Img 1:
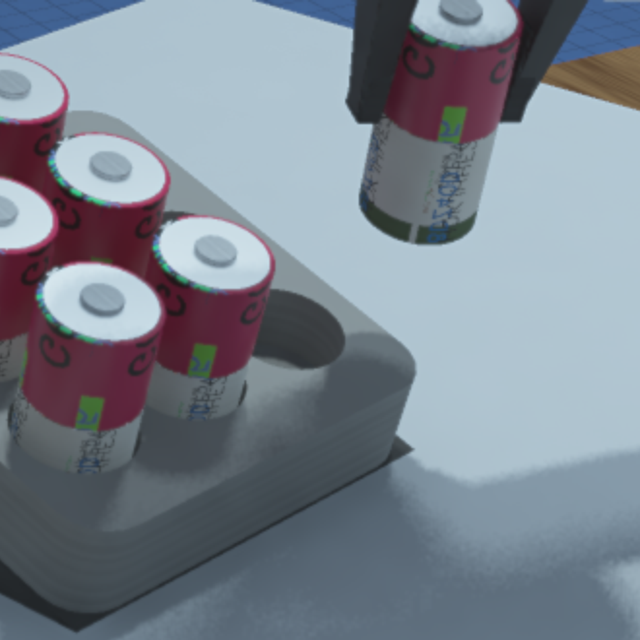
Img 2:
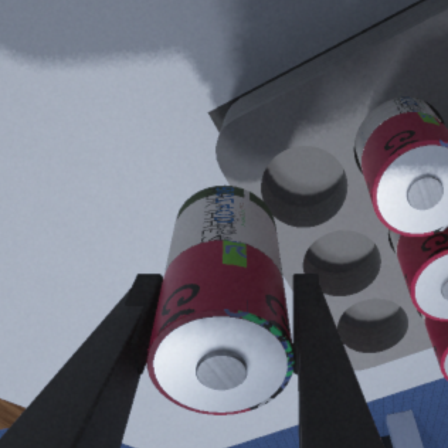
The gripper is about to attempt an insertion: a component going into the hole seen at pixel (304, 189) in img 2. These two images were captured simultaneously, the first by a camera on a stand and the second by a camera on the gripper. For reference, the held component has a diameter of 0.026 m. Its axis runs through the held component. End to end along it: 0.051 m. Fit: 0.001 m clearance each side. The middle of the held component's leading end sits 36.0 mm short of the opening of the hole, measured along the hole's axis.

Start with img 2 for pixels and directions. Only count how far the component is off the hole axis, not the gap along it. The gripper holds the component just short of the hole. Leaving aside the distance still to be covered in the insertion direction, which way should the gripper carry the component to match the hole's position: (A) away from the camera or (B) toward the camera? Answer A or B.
A
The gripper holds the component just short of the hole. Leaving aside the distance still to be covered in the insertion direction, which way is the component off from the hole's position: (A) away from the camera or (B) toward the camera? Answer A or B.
B
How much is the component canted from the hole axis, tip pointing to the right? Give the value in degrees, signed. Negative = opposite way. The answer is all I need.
-5
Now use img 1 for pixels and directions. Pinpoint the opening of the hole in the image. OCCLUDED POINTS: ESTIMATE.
[285, 328]
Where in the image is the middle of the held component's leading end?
[416, 209]
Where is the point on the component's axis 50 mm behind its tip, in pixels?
[460, 11]
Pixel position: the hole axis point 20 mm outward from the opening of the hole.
[305, 258]
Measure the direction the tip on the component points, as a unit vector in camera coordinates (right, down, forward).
[-0.17, 0.66, 0.73]
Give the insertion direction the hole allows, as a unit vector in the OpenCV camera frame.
[-0.26, 0.67, 0.70]
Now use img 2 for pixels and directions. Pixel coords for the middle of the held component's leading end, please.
[226, 232]
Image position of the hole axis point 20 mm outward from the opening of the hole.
[305, 217]
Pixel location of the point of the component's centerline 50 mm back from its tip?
[221, 368]
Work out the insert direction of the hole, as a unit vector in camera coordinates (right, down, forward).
[0.00, -0.61, 0.80]
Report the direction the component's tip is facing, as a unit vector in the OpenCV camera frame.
[-0.09, -0.60, 0.79]
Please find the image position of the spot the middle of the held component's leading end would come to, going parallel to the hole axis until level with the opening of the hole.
[237, 177]
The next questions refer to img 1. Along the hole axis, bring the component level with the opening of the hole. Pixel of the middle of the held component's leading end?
[376, 336]
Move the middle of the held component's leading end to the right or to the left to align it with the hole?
Left
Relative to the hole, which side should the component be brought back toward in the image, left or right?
Left
